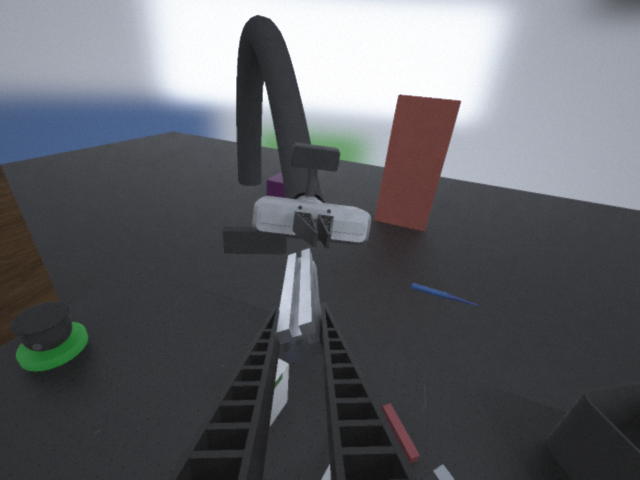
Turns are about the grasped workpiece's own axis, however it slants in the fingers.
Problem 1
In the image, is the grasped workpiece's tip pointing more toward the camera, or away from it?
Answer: away
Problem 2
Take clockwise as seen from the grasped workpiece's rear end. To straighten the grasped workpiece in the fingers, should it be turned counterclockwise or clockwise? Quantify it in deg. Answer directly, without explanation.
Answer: clockwise, 19°
